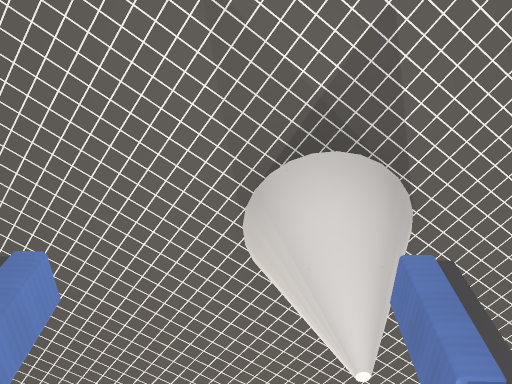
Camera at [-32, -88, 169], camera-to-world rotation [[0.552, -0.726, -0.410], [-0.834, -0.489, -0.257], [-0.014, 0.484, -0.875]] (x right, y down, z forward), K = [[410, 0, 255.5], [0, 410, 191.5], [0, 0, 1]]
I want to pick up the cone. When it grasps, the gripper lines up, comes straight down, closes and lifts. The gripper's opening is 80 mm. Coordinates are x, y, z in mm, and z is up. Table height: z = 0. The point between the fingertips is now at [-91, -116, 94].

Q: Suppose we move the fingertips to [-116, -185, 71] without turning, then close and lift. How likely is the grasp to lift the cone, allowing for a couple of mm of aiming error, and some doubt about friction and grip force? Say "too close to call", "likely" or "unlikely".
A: too close to call
